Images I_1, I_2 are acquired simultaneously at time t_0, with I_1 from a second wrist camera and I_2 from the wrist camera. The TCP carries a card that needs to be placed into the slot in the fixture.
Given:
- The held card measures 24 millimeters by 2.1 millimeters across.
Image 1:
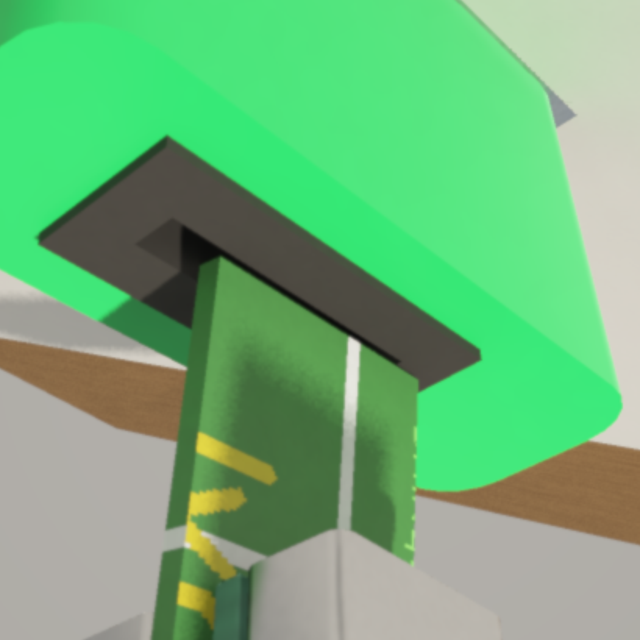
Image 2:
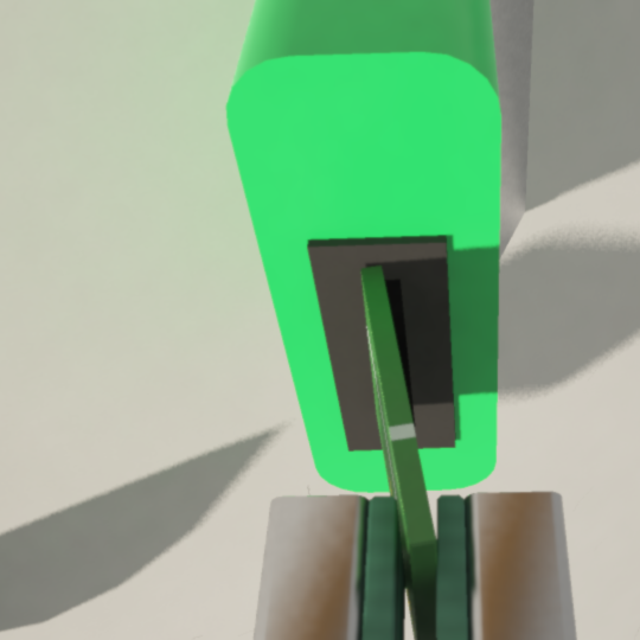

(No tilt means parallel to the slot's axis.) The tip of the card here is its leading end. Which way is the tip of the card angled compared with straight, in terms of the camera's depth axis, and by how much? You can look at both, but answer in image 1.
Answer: Toward the camera, 8°
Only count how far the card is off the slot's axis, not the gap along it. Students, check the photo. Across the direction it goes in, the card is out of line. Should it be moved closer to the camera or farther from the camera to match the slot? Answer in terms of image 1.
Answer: Closer
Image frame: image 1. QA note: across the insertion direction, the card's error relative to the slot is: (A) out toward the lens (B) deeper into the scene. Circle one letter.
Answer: B
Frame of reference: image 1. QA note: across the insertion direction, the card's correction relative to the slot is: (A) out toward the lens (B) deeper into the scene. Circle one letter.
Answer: A
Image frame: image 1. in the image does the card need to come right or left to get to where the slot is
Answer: left
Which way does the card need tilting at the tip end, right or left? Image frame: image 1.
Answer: Left
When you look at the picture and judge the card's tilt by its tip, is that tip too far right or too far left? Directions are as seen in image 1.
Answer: The tip is too far right.
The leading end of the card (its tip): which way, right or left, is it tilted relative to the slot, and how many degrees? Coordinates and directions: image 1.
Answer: Right, 7°
